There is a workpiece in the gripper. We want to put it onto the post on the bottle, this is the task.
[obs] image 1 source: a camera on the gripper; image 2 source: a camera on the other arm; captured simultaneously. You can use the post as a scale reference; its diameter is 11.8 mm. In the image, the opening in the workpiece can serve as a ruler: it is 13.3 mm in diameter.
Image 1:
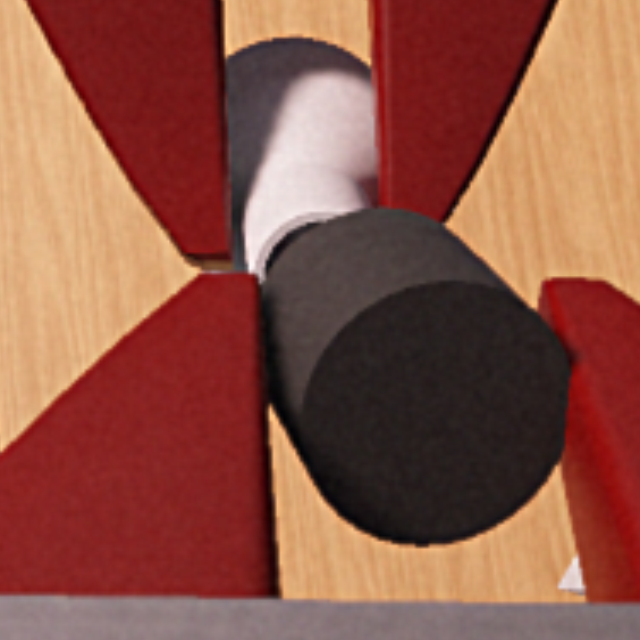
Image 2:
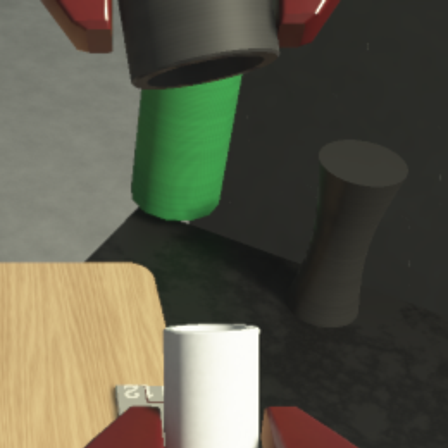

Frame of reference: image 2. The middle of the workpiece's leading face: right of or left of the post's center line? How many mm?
Left, 0.5 mm

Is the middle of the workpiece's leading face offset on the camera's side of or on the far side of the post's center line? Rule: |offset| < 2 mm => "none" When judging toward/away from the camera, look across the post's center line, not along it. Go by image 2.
Camera's side

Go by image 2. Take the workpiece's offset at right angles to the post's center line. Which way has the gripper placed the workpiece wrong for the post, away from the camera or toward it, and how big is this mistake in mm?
Toward the camera, 5.9 mm.

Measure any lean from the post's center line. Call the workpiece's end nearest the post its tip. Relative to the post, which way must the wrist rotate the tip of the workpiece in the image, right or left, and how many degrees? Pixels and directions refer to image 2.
Left, 9 degrees
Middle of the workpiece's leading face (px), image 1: (371,328)
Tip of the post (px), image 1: (321,277)
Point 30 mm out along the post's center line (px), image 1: (355,414)
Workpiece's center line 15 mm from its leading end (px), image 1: (435,412)
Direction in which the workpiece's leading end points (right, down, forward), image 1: [-0.17, -0.29, 0.94]
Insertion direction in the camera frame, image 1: [-0.02, -0.29, 0.96]
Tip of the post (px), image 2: (210,327)
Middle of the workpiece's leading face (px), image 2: (205,71)
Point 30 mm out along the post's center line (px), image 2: (209,74)
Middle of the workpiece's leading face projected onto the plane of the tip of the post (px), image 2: (206,331)
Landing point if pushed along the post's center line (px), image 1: (335,208)
